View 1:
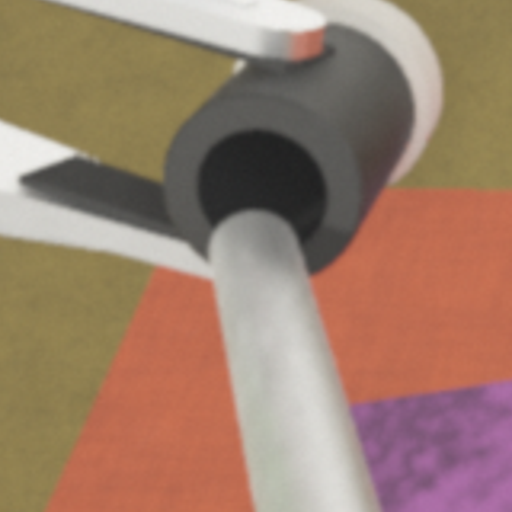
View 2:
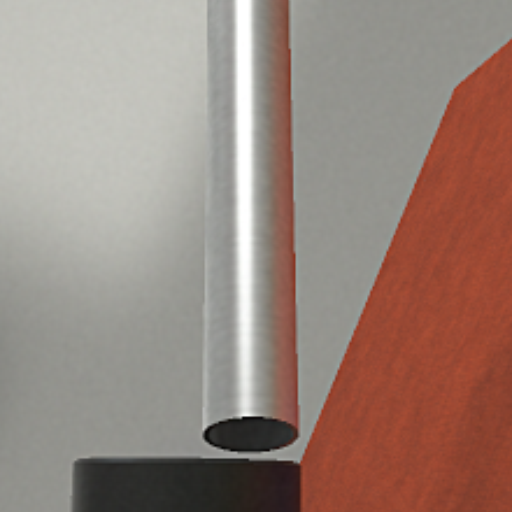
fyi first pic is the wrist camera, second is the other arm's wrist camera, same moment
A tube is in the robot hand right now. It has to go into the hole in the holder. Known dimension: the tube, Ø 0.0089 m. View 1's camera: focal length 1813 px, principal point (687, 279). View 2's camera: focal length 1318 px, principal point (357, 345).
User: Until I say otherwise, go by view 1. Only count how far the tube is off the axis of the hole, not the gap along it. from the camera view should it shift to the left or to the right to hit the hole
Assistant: to the right
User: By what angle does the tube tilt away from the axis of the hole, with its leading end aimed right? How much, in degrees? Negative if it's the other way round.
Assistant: -19.3
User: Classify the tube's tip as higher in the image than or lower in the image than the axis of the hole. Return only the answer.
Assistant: Lower
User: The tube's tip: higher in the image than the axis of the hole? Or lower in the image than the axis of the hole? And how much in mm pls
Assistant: 5.7 mm lower
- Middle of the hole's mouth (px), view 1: (262, 192)
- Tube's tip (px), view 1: (254, 252)
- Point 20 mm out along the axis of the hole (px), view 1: (207, 262)
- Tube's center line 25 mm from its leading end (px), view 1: (277, 347)
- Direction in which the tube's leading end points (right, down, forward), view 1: [-0.30, -0.36, 0.89]
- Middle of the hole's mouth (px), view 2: (188, 460)
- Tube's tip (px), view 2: (251, 435)
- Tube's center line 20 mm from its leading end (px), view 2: (250, 248)
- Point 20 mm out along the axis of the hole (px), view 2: (194, 248)
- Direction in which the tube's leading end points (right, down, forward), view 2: [0.04, 0.90, -0.43]
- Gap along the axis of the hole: 2.5 mm
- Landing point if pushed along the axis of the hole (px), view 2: (250, 461)
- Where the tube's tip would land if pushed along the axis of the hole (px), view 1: (260, 243)
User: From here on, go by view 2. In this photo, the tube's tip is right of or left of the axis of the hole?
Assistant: Right
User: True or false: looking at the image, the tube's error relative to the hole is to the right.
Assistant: True
